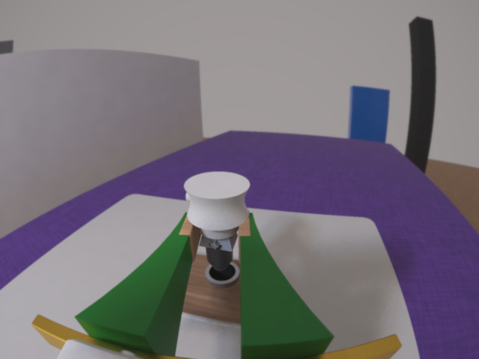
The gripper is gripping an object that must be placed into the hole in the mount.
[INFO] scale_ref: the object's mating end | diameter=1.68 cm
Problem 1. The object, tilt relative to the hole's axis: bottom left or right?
left
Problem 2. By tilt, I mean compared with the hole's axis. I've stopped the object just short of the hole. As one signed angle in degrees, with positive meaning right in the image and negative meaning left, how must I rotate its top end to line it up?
-2°
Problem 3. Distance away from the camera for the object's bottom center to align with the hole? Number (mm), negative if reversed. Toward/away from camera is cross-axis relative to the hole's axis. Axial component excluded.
6.4
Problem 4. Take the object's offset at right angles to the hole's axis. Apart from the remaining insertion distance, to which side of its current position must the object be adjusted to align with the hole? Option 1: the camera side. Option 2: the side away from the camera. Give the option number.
2
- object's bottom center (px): (220, 266)
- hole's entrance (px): (222, 271)
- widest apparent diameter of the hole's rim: 27 px
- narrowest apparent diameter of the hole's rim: 18 px
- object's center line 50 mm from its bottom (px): (217, 200)
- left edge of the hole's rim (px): (209, 272)
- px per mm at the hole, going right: 1.4
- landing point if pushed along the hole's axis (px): (221, 277)
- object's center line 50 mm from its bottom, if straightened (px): (213, 199)
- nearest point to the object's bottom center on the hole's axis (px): (221, 260)
